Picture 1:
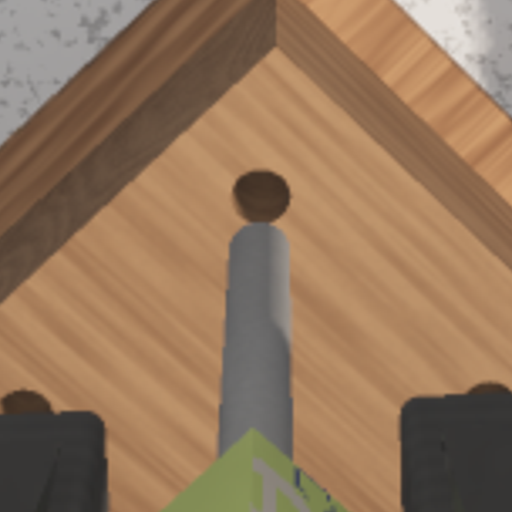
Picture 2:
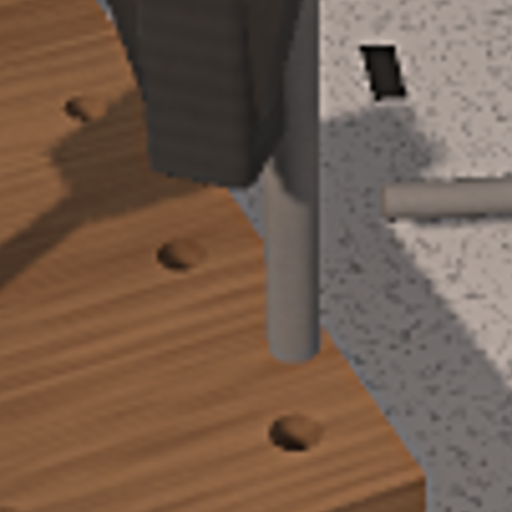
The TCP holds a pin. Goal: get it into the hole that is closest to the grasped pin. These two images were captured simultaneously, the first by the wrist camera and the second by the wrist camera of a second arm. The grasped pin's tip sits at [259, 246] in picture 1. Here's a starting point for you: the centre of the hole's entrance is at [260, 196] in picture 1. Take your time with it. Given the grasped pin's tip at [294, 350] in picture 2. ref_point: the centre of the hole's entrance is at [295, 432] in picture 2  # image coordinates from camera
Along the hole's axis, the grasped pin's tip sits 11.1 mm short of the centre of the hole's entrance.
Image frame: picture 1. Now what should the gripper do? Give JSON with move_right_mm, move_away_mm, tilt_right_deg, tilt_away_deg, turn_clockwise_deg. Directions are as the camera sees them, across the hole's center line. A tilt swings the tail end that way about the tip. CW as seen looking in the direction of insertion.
{"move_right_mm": 0.0, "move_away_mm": 0.0, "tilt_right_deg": 0, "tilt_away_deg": 0, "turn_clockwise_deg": 0}
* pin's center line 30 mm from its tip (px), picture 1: [255, 422]
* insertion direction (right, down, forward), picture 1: [-0.11, -0.28, 0.95]
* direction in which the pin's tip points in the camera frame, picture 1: [-0.11, -0.28, 0.95]
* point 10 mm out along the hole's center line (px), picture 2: [293, 359]
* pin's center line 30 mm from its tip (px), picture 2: [289, 86]
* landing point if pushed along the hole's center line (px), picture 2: [295, 432]
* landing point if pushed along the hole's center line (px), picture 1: [260, 196]
